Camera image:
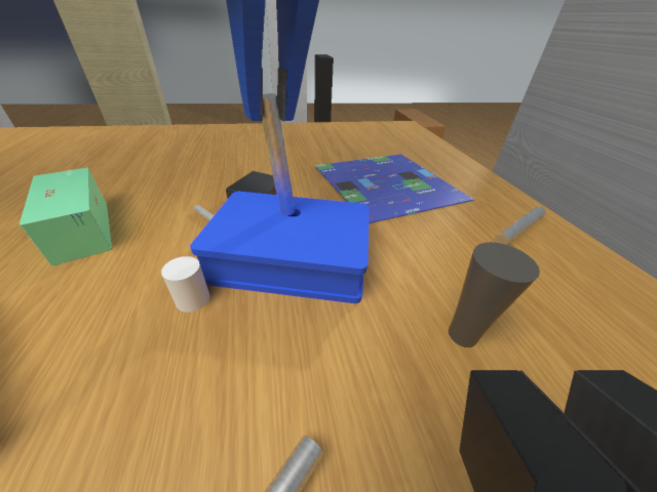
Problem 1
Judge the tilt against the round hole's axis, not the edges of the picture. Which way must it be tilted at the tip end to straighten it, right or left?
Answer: left
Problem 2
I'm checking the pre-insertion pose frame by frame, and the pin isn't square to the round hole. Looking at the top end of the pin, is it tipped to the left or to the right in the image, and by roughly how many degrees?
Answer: To the left, about 6°
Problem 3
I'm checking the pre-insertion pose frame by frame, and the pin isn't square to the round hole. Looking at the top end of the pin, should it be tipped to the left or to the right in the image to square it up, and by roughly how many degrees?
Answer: To the right, about 6°
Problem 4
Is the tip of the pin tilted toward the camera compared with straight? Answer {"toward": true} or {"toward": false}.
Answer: {"toward": false}
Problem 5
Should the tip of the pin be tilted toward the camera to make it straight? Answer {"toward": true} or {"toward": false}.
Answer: {"toward": true}
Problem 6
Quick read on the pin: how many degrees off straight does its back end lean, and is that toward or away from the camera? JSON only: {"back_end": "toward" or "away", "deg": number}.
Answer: {"back_end": "toward", "deg": 2}
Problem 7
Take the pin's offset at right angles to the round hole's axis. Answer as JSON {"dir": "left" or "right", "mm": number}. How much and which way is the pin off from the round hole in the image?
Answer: {"dir": "left", "mm": 4}
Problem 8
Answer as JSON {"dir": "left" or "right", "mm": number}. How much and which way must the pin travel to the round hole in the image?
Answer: {"dir": "right", "mm": 4}
